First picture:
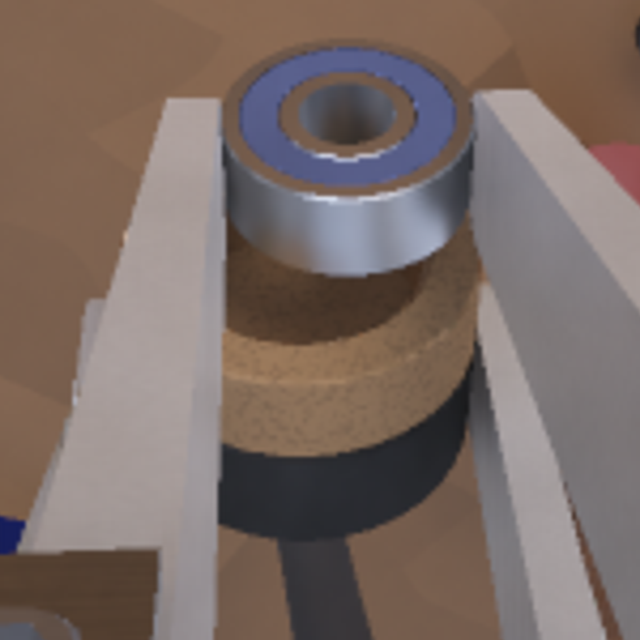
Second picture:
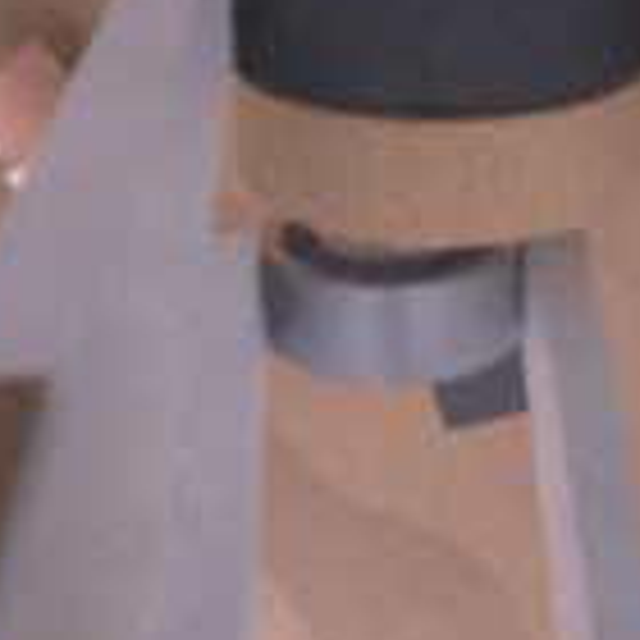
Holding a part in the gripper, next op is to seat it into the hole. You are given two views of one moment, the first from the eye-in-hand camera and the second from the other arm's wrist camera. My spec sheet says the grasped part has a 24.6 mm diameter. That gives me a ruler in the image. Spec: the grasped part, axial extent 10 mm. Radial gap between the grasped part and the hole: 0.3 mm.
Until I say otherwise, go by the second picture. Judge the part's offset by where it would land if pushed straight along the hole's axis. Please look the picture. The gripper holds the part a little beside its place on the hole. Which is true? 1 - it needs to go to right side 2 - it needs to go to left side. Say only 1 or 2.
1

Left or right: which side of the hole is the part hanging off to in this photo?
left

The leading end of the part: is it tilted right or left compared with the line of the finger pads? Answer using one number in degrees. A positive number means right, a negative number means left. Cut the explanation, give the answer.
-1.4
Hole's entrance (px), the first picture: x=301, y=248
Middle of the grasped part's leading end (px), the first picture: x=347, y=188
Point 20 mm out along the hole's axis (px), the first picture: x=298, y=92
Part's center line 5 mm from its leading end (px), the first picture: x=347, y=150
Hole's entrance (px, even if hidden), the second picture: x=444, y=163
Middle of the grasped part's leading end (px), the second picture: x=392, y=231
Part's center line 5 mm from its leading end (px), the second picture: x=394, y=281
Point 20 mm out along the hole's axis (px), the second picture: x=445, y=358
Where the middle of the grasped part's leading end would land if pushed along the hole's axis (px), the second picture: x=391, y=160
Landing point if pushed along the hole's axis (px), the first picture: x=347, y=240
